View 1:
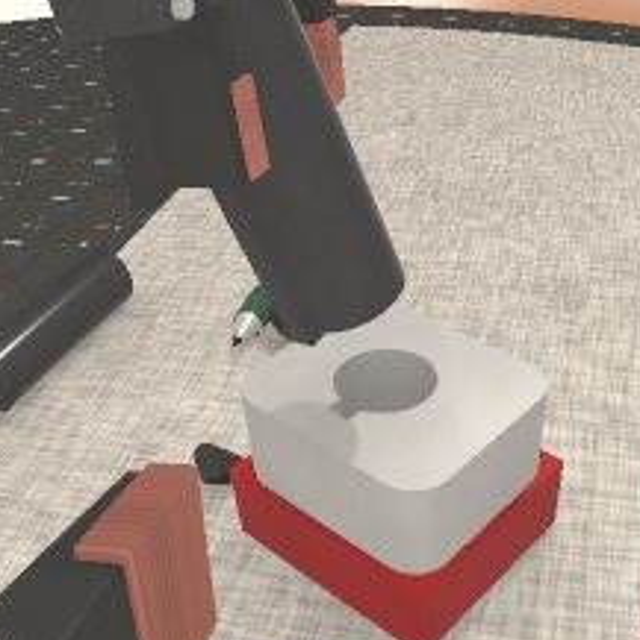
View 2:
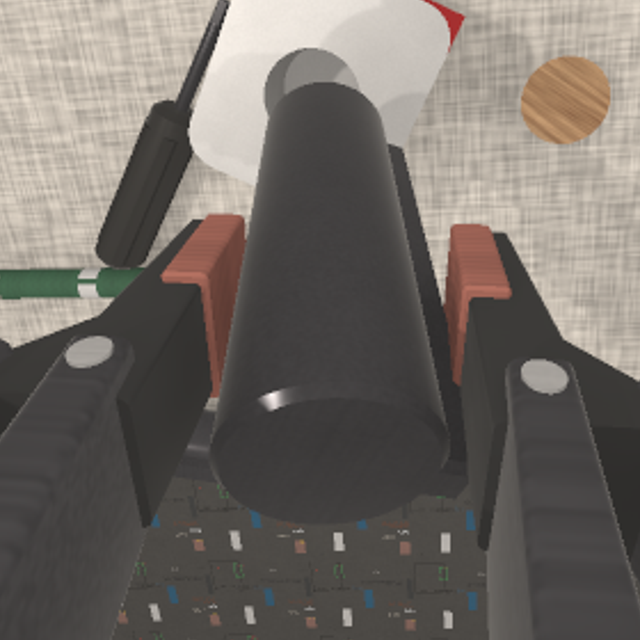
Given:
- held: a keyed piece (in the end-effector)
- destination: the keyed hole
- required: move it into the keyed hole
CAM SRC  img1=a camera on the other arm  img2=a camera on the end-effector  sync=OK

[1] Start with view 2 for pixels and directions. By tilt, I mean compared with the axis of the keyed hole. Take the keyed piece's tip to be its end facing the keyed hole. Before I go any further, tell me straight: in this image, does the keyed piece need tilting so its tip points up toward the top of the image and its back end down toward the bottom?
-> No
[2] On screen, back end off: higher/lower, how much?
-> Lower, 16°
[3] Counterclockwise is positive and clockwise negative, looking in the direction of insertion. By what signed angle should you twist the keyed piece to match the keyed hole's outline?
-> -2°
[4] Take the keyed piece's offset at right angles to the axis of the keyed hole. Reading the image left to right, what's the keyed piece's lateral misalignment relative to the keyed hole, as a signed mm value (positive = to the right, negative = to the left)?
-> +8.6 mm
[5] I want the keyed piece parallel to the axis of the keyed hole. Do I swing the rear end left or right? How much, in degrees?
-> left, 8°
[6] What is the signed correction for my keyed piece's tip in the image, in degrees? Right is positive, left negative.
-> 8°
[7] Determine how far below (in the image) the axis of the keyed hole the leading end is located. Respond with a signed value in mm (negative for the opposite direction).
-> 5.0
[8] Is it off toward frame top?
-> No
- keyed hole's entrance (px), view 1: (385, 379)
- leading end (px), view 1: (352, 297)
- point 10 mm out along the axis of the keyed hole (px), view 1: (384, 350)
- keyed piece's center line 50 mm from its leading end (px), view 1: (274, 130)
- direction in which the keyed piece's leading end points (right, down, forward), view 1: [0.28, 0.65, 0.70]
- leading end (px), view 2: (325, 135)
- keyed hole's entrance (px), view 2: (312, 98)
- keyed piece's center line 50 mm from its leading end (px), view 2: (327, 265)
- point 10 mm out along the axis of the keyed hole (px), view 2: (306, 103)
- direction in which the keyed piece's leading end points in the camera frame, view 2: [-0.07, -0.56, 0.82]
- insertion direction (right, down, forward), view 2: [0.08, -0.31, 0.95]
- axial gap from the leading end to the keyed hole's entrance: 32.0 mm
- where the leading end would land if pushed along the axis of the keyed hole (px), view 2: (340, 115)
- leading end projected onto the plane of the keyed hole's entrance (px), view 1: (358, 395)
